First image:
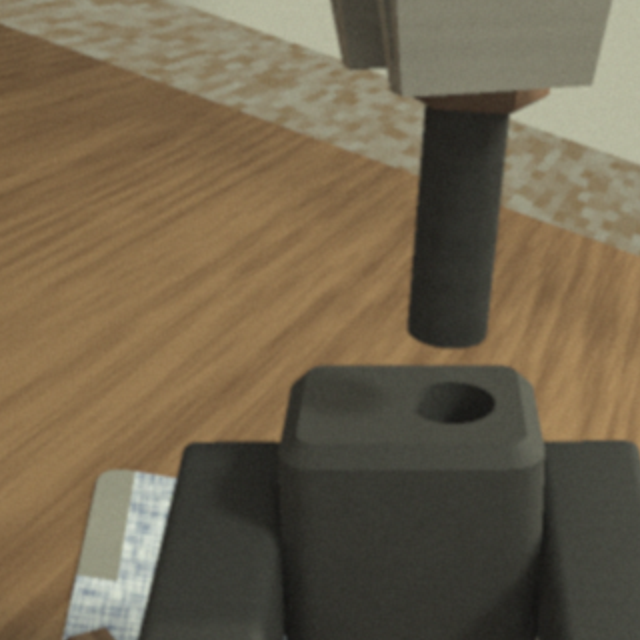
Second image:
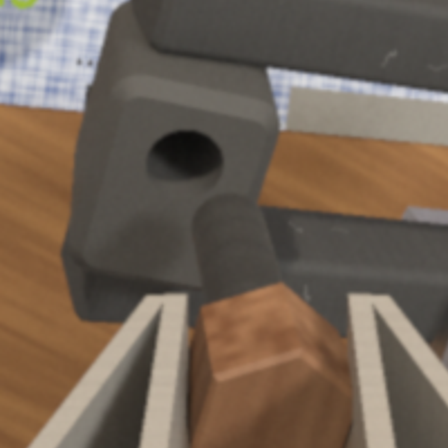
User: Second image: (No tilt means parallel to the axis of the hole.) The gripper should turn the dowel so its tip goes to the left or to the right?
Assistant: So the tip goes to the right.

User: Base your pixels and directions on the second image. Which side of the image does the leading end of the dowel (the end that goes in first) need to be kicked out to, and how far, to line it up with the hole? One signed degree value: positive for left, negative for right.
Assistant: -3°

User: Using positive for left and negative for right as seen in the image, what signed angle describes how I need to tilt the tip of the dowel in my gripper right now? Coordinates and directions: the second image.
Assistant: -3°

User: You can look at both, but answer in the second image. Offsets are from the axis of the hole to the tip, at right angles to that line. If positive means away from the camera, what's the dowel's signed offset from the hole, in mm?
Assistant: +2.5 mm

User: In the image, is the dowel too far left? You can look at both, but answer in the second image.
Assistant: No

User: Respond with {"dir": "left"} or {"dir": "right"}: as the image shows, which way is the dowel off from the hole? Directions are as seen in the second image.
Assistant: {"dir": "right"}

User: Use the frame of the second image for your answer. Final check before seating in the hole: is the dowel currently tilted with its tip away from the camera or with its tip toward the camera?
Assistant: It is tilted with its tip 3° away from the camera.
